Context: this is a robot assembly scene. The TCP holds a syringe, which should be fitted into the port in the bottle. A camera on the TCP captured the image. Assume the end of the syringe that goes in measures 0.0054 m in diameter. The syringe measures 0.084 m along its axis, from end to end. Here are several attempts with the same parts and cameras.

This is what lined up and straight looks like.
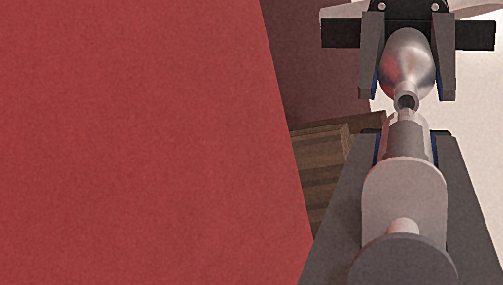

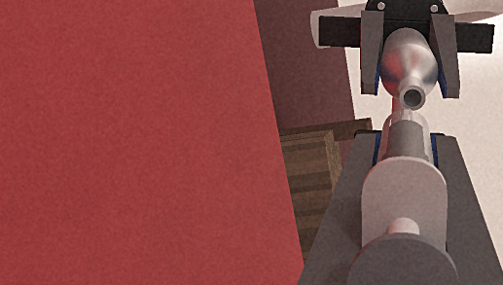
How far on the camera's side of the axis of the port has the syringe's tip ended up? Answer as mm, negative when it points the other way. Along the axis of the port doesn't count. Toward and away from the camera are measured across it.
-2.3
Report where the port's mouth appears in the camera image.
(412, 98)

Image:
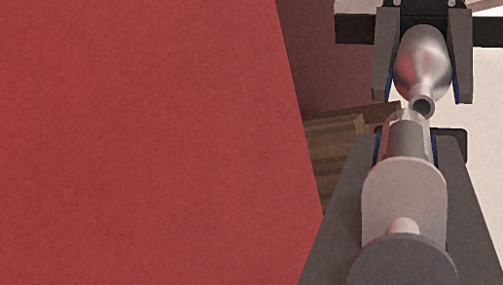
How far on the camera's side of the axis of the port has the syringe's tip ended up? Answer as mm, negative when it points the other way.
-0.3
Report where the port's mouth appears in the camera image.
(421, 107)

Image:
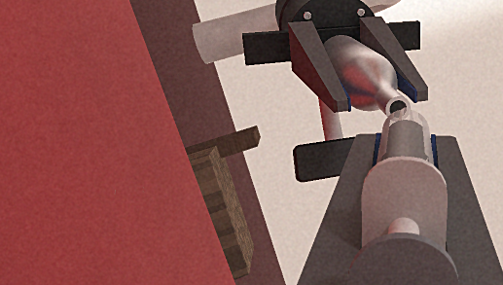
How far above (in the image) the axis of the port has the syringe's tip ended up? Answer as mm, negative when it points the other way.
1.9
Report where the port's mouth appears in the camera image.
(398, 108)

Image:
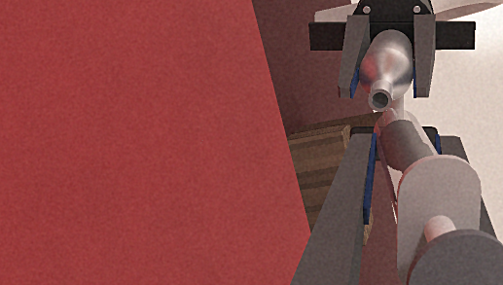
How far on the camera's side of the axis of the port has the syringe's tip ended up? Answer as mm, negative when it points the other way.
3.9
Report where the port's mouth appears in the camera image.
(380, 100)

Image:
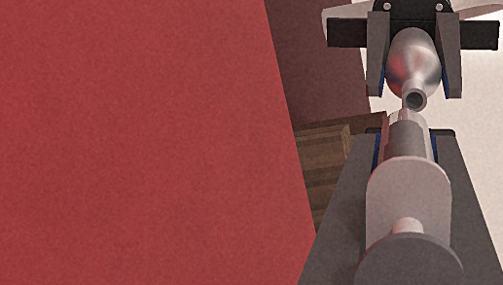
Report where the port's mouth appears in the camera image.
(414, 100)

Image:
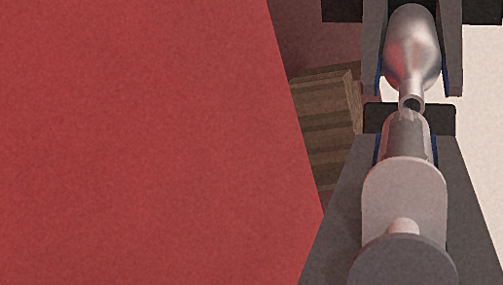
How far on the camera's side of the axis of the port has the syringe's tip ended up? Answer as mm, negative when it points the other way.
0.0
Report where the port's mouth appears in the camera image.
(411, 106)
